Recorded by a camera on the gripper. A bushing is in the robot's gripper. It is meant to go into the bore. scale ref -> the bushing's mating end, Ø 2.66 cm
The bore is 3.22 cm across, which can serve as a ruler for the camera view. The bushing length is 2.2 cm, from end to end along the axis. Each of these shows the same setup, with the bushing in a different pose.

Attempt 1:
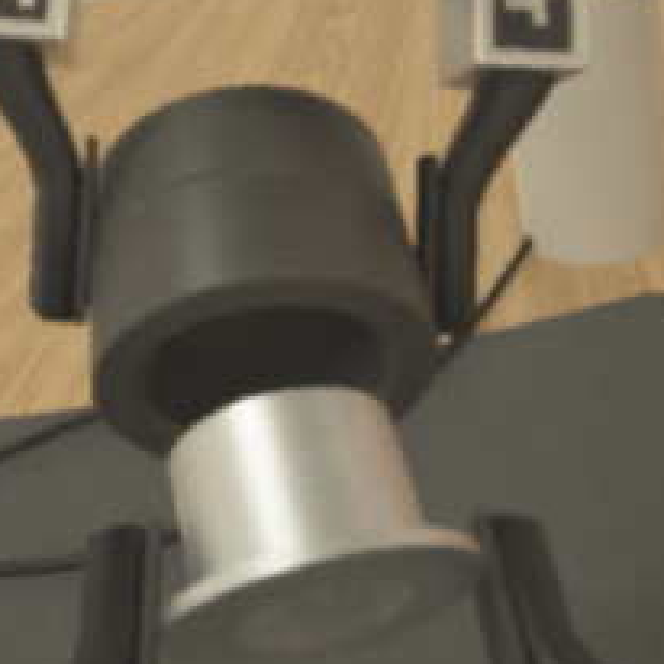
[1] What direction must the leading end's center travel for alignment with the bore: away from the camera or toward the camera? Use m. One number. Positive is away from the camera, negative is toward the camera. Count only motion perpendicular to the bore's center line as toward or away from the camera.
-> +0.006

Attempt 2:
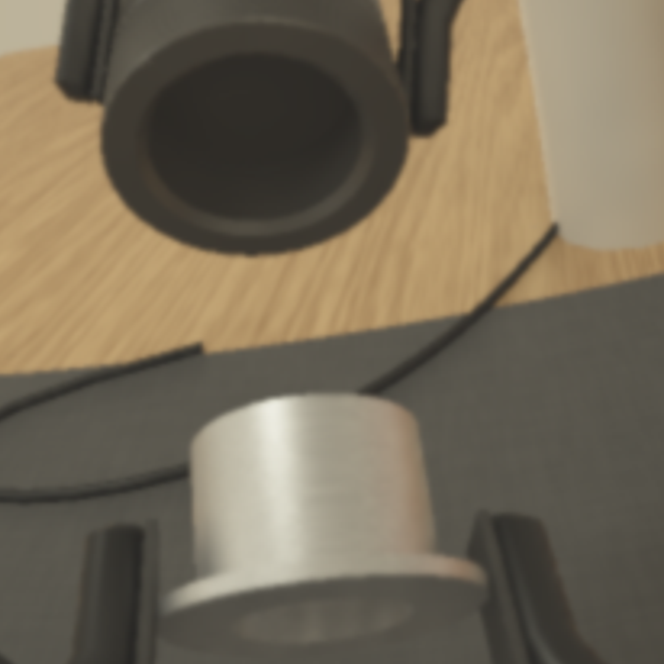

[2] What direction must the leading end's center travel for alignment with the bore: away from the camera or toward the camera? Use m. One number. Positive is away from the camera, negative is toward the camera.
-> -0.006

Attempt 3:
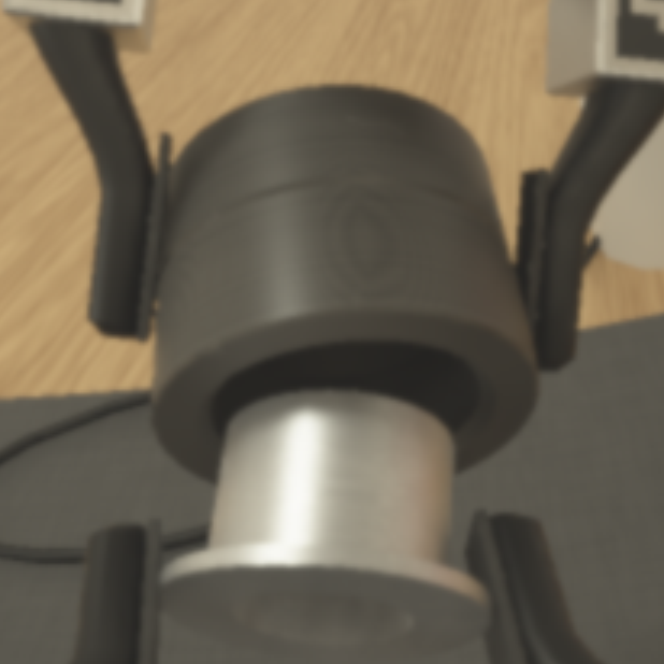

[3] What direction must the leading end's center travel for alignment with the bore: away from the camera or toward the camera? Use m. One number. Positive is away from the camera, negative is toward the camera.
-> -0.002

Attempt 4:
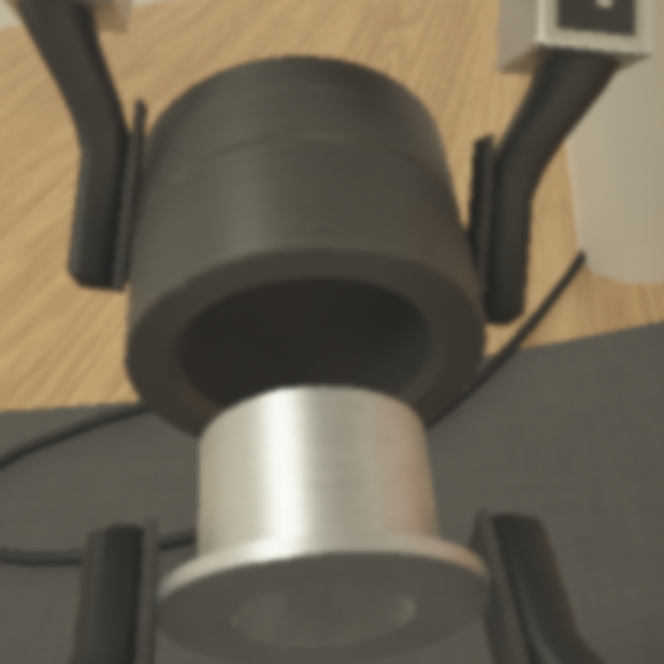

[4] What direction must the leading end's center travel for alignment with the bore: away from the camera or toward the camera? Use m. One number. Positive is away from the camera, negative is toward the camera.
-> 0.000

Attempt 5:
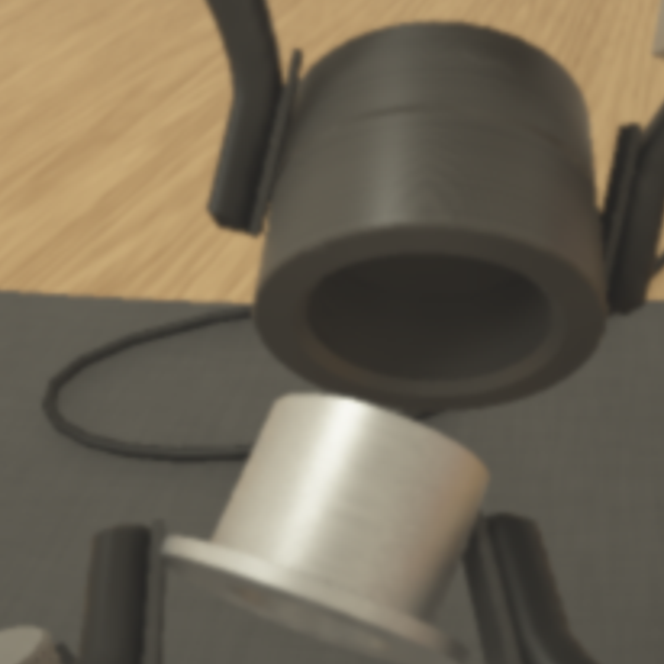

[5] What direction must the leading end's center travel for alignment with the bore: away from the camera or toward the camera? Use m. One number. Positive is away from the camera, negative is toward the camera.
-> +0.004

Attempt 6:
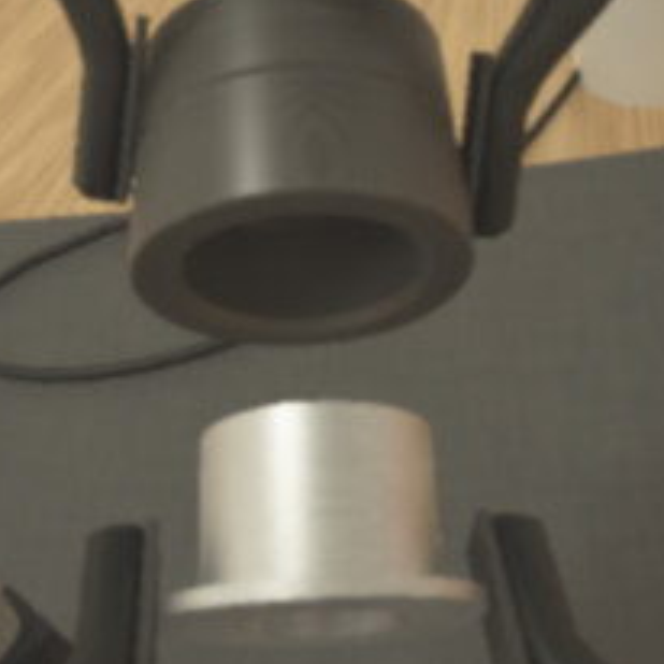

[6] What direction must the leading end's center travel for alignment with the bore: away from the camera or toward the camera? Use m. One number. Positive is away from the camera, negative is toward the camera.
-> +0.006

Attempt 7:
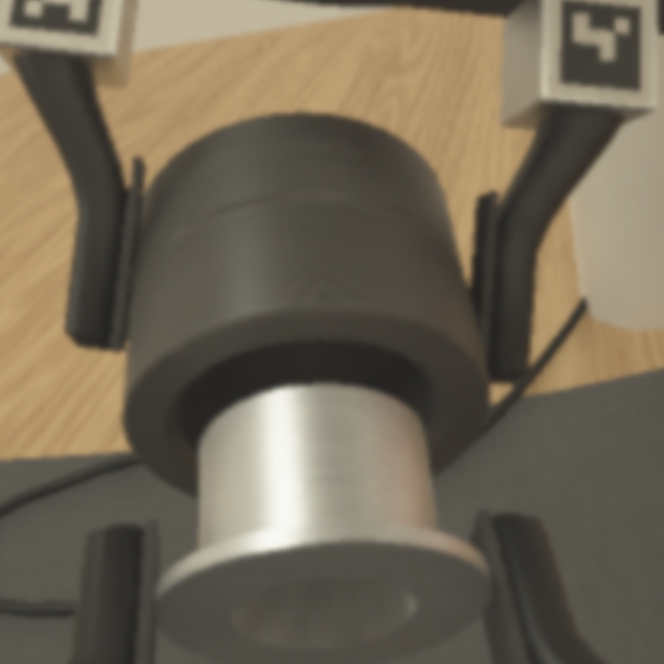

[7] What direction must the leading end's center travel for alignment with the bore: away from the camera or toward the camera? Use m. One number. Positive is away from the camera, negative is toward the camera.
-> +0.003

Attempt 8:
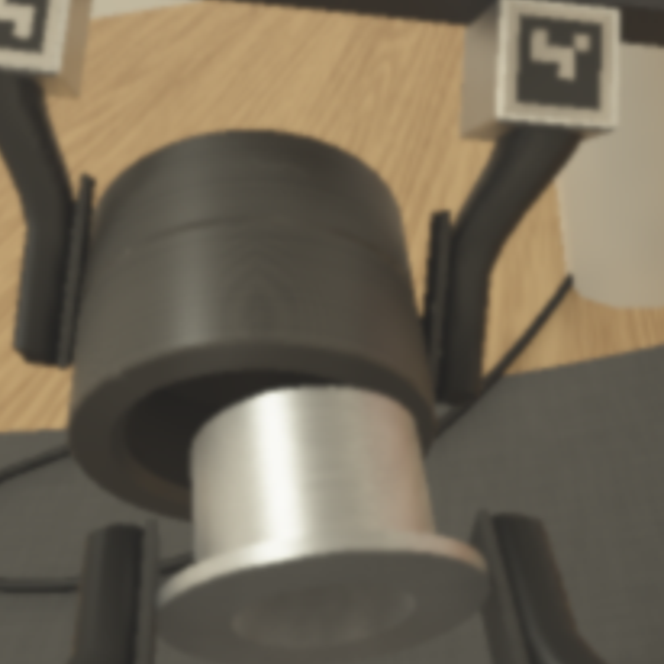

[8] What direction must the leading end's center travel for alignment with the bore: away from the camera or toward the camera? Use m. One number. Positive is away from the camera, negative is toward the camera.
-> +0.005
